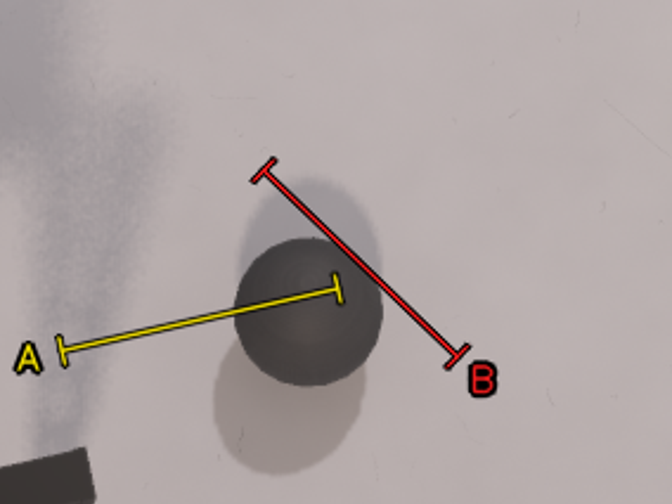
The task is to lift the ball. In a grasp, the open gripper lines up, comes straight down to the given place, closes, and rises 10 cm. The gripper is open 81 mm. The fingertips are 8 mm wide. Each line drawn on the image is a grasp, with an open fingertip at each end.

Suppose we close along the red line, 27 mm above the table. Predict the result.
It slips out as the fingers close.
